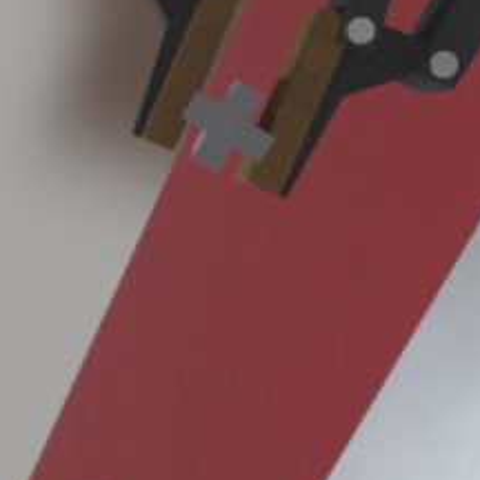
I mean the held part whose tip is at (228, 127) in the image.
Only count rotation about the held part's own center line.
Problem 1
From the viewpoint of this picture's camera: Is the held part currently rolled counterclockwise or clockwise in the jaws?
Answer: clockwise
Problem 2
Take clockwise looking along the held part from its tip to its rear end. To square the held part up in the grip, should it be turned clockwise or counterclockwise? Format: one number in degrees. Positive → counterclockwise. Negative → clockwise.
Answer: 8
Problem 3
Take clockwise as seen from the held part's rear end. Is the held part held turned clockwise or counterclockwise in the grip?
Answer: counterclockwise
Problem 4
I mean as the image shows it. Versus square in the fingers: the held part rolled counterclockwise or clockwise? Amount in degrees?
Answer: 8 deg clockwise
